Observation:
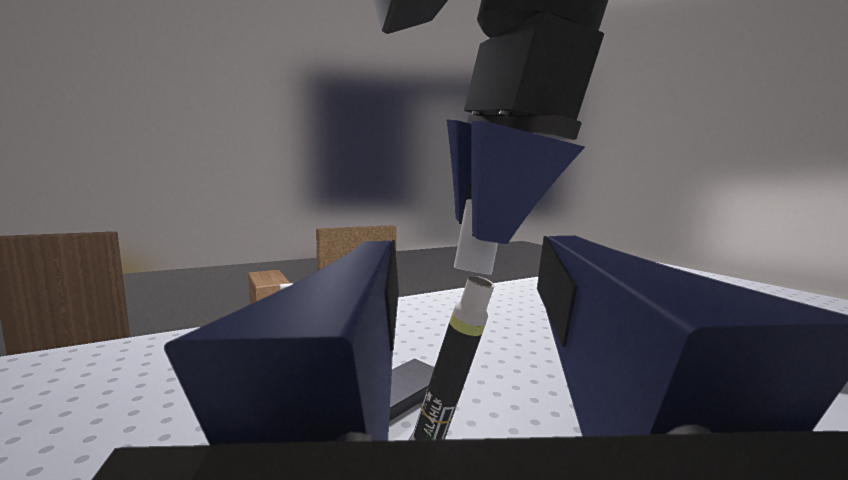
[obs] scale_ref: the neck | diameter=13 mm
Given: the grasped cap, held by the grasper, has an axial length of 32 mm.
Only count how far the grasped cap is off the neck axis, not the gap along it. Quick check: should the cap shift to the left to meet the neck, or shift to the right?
It should shift to the right.

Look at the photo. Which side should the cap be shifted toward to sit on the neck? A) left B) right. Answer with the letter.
B

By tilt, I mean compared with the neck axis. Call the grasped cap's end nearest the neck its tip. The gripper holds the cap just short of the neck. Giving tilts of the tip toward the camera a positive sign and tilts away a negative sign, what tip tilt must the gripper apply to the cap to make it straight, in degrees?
-14°

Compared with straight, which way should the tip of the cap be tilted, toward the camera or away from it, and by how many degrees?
Away from the camera, 14°

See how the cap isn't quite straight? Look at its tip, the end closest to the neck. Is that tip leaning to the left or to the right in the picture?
Right
